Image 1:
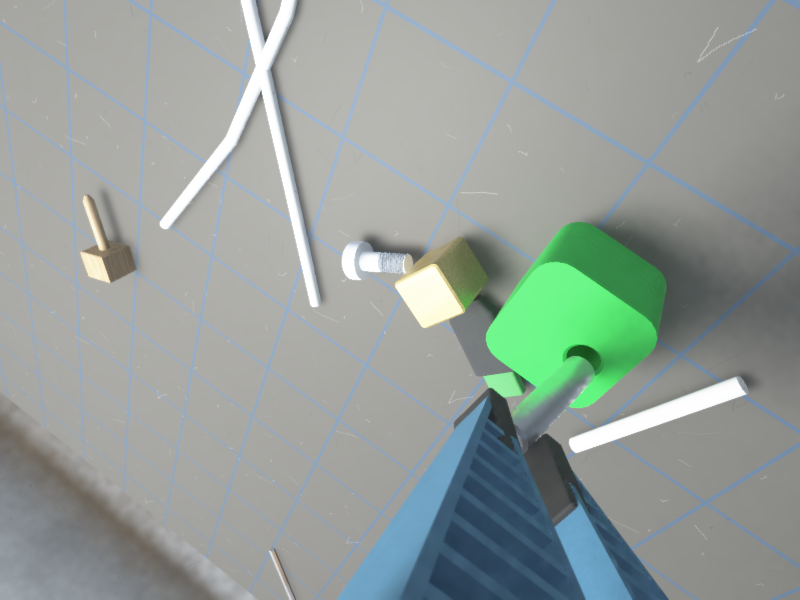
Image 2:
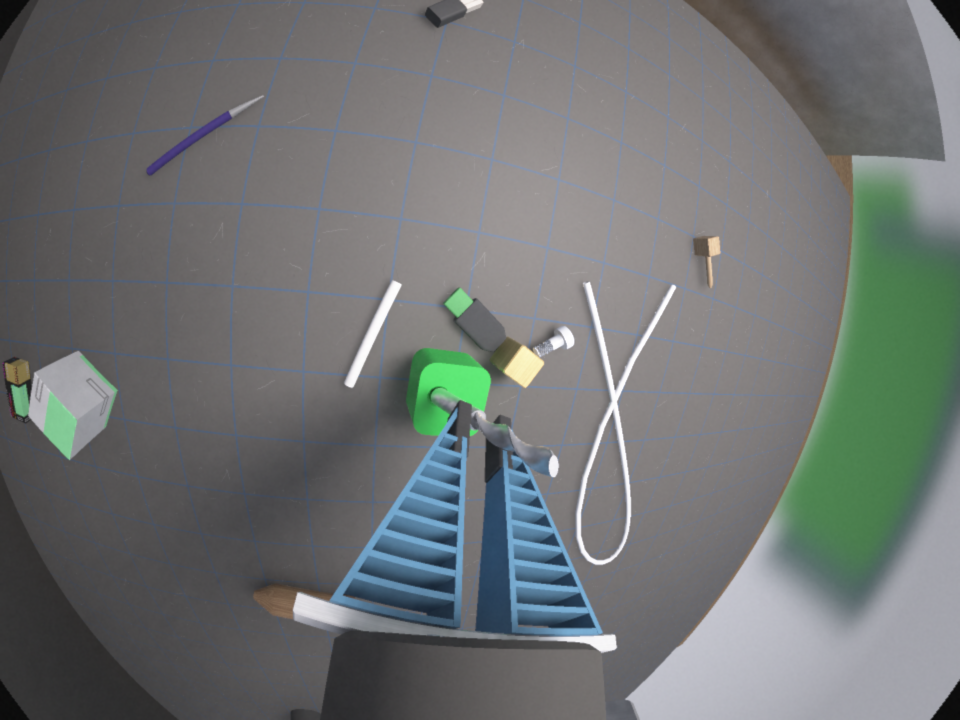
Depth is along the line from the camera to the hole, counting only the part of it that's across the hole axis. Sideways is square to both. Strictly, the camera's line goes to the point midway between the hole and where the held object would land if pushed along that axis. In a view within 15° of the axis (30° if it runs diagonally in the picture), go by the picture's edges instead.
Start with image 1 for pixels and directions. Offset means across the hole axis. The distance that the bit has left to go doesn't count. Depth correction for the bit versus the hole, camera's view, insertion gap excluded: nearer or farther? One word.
nearer
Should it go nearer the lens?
Yes
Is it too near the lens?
No
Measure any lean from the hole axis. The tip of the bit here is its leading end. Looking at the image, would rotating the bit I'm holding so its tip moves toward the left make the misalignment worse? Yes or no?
No
